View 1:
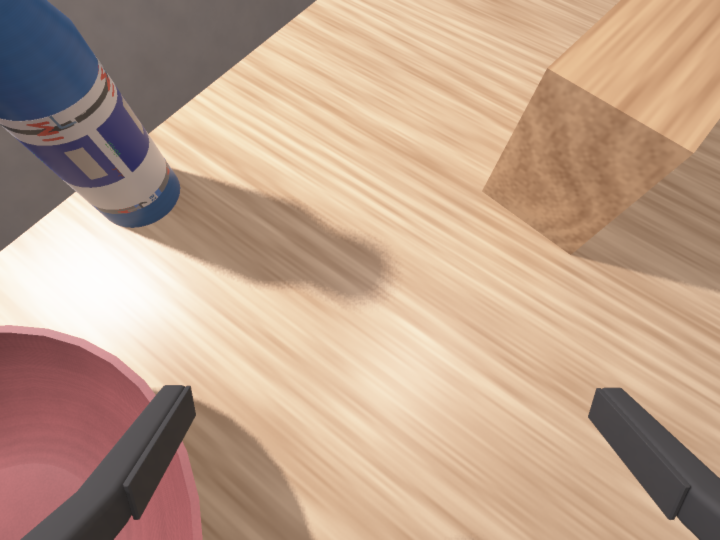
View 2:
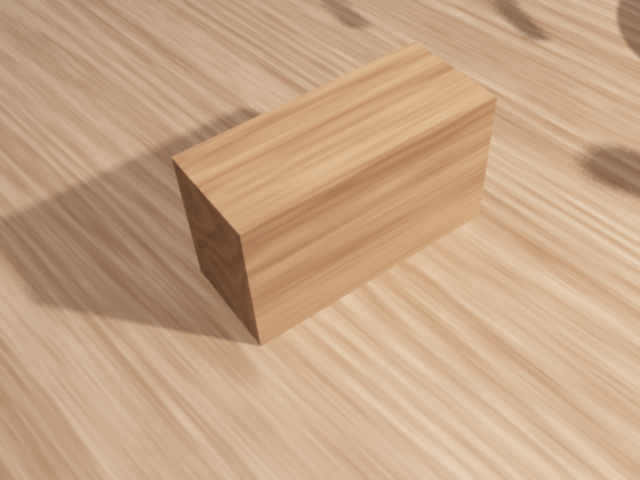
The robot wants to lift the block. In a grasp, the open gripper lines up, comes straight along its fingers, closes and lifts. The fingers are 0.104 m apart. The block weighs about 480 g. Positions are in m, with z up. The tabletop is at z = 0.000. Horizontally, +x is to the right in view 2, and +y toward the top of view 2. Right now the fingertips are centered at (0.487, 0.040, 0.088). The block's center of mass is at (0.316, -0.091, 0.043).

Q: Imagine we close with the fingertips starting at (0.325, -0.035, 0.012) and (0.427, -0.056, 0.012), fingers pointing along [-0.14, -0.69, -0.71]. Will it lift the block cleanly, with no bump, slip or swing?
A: No.
